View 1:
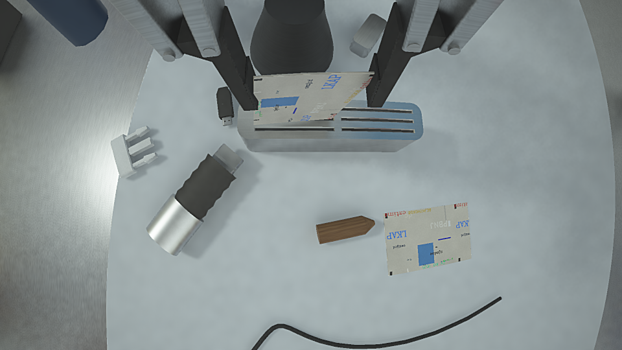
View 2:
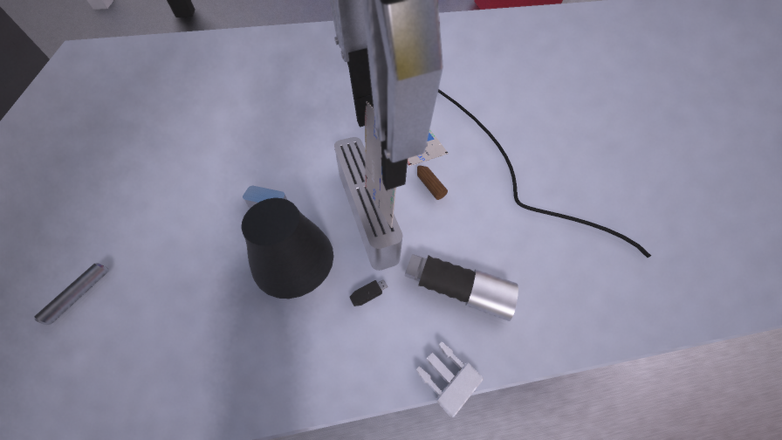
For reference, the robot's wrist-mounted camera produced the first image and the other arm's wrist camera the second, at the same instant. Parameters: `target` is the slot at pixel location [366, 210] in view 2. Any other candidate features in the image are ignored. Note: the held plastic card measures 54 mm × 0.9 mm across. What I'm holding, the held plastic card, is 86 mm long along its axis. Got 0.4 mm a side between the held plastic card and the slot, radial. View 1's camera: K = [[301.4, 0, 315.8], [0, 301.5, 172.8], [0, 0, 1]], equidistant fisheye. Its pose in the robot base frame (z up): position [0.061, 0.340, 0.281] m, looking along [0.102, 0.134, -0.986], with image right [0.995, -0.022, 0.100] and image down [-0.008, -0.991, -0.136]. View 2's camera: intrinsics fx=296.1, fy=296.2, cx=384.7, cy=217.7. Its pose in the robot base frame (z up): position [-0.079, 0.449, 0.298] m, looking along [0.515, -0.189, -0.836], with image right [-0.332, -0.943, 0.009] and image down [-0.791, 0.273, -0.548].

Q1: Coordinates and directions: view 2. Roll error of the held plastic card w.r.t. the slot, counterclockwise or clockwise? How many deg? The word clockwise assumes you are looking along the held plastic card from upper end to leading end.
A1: 6° counterclockwise
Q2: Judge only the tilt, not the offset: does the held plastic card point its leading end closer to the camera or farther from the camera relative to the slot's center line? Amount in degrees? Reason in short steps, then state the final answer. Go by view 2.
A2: Leading end at (378, 206)
50 mm back along its center line: (379, 161)
If it were straight, that would be at (377, 166)
The difference has a component of 5.7 px farther from the camera
At about 0.98 px/mm, that's 5.7 / 0.98 = 5.8 mm
Its upper end leans asin(5.8 / 50) = 7° that way, so its leading end points closer to the camera
Answer: 7° closer
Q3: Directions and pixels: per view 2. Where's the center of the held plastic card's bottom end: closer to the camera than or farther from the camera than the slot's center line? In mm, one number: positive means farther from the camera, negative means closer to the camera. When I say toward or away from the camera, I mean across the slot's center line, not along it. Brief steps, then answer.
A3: View 2: leading end at (378, 206), slot at (366, 210)
View 1: leading end at (293, 121), slot at (294, 108)
Let g be the gap along the axis, d the offset away from view 2's camera, and s the offset to the right in view 2
s ≈ 10.7 mm
In view 2 it looks 3.6 mm out along the axis: 0.57 g + 0.82 d - 0.03 s = 3.6
In view 1 it looks 0.0 mm across the axis (right is positive): 0.98 d - 0.19 s = 0.0
Solving: g = 3.9 mm, d = 2.1 mm
Answer: 2.1
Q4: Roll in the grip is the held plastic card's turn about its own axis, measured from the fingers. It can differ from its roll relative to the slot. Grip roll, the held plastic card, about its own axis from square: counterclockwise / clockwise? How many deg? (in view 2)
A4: 5° counterclockwise
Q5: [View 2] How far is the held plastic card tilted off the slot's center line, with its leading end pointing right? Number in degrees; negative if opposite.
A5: -3
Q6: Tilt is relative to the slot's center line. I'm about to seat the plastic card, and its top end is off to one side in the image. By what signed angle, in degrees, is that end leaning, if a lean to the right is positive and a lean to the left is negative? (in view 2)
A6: 3°
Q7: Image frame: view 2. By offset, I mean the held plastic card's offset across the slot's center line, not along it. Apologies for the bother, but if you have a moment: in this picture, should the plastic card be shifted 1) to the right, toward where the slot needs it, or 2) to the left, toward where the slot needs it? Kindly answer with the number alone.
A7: 2
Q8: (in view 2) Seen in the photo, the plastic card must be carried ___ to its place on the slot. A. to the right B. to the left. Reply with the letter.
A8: B
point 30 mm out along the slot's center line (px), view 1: (295, 91)
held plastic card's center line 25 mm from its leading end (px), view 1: (298, 111)
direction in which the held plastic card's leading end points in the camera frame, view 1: [-0.20, 0.06, 0.98]
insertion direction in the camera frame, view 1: [-0.10, 0.14, 0.99]
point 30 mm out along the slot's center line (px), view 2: (364, 189)
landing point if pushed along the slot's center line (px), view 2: (378, 208)
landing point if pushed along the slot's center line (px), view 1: (293, 122)
